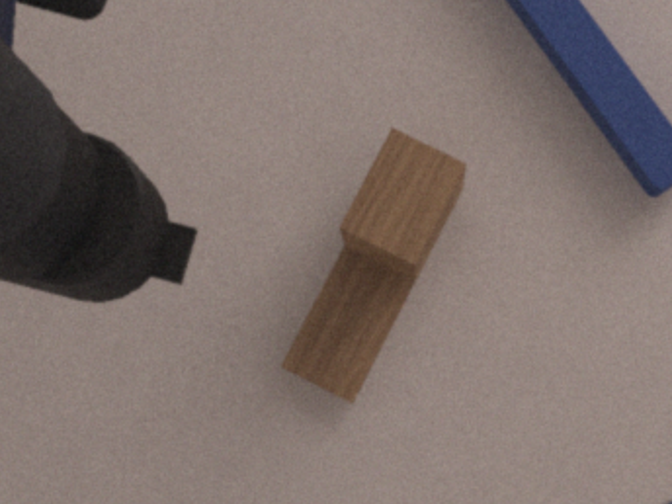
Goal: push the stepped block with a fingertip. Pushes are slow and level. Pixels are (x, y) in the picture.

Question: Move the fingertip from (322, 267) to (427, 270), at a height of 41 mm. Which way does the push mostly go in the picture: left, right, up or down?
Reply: right

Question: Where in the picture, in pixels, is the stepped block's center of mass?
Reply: (393, 230)

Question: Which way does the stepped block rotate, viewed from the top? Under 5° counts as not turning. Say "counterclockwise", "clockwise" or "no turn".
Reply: counterclockwise
